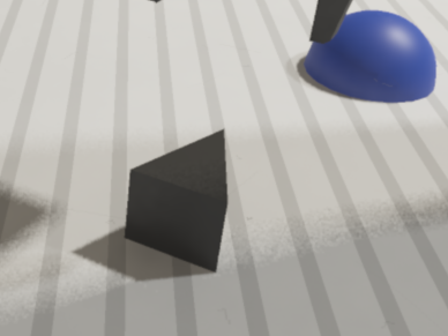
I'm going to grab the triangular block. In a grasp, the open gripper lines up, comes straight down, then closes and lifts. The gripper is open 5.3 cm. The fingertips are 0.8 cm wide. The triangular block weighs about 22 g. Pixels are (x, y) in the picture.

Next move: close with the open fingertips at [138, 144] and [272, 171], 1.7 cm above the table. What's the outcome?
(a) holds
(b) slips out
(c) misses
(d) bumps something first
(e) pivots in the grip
a
